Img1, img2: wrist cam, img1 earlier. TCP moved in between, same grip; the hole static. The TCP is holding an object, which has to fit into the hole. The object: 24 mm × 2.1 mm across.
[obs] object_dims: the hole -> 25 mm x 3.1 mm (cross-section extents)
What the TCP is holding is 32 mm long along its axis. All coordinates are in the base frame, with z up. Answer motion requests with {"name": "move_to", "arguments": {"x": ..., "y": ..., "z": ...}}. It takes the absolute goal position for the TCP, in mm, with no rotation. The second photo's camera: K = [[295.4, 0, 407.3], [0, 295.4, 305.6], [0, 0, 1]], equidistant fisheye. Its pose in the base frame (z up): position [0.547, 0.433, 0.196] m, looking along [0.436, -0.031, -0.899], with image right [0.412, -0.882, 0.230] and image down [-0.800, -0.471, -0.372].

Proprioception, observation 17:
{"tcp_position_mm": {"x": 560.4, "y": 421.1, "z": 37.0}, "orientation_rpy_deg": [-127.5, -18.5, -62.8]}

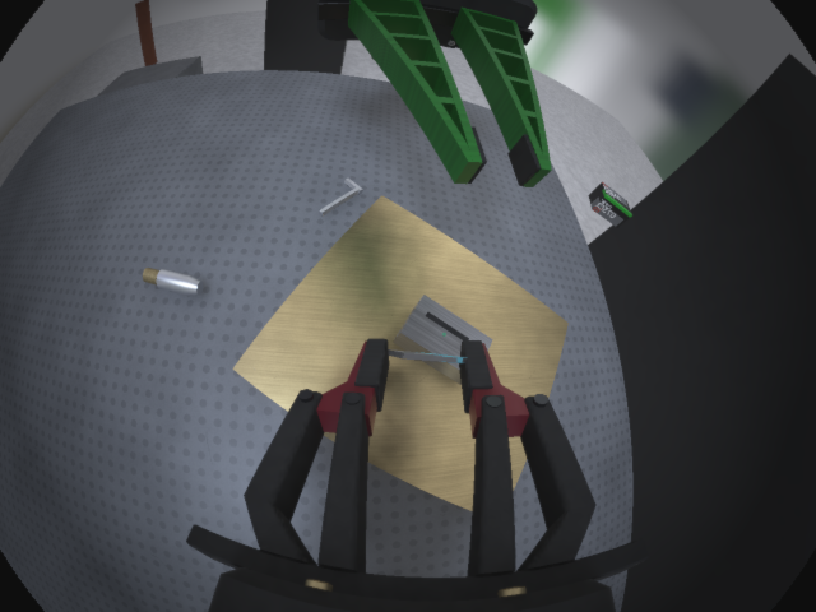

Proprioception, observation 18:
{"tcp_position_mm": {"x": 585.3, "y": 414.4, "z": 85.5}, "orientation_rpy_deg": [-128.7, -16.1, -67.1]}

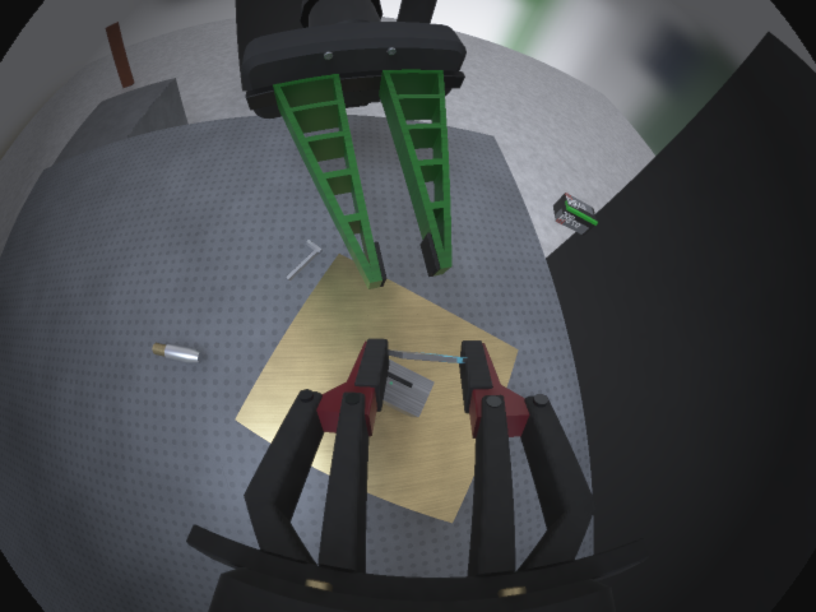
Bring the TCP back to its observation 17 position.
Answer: {"name": "move_to", "arguments": {"x": 560.4, "y": 421.1, "z": 37.0}}
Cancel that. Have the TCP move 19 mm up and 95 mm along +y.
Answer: {"name": "move_to", "arguments": {"x": 585.3, "y": 509.4, "z": 104.5}}
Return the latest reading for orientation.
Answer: [-128.7, -16.1, -67.1]
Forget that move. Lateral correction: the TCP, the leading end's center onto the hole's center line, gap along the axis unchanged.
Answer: {"name": "move_to", "arguments": {"x": 584.4, "y": 410.5, "z": 85.5}}
